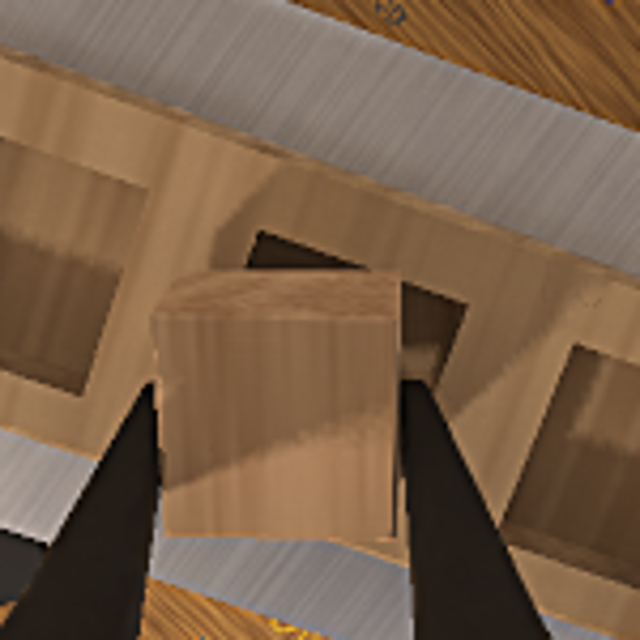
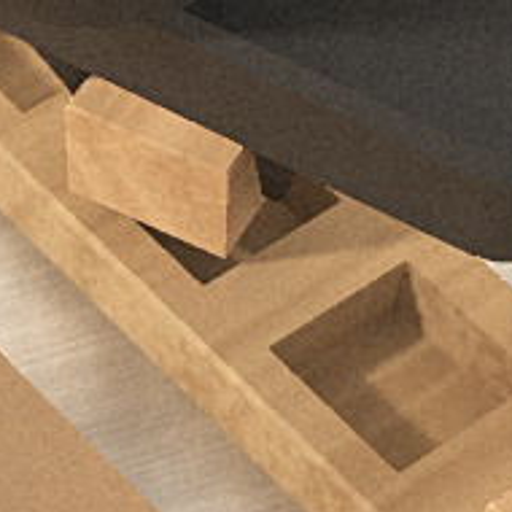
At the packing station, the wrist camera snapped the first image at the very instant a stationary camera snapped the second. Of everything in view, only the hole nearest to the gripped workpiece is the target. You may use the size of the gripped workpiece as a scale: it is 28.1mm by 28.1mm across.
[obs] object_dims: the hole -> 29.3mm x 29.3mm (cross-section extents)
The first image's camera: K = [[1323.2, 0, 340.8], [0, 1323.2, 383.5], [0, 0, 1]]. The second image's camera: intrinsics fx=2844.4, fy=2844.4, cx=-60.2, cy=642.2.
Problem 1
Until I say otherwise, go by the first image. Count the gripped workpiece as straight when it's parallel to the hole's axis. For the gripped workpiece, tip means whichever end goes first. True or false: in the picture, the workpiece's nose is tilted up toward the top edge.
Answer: True

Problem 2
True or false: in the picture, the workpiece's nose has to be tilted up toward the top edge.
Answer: False

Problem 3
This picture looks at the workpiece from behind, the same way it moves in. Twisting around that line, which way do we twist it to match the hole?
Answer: Clockwise.

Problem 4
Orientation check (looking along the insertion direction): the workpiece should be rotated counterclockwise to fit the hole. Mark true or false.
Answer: False
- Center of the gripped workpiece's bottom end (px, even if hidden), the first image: [293, 373]
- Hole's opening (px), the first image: [326, 370]
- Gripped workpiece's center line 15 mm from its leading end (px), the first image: [281, 413]
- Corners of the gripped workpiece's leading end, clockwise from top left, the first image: [187, 273], [395, 275], [394, 469], [196, 466]
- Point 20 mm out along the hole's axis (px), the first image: [325, 405]
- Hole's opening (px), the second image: [212, 185]
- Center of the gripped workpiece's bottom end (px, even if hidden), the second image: [189, 163]
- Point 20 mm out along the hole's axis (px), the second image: [228, 98]
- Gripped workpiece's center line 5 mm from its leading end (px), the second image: [190, 143]
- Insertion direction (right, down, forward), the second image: [-0.04, 0.53, 0.85]
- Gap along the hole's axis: 2.4 mm
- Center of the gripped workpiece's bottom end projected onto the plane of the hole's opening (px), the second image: [187, 173]
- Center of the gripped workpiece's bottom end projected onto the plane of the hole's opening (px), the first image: [293, 369]

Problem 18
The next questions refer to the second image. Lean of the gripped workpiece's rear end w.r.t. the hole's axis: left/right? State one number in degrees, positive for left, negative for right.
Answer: 6

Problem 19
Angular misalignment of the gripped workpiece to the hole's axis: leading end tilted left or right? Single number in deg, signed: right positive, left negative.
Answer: 6

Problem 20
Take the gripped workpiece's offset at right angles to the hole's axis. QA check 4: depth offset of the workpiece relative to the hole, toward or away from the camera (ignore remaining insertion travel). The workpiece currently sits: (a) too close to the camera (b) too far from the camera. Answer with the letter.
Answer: b

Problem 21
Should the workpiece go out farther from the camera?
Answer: No
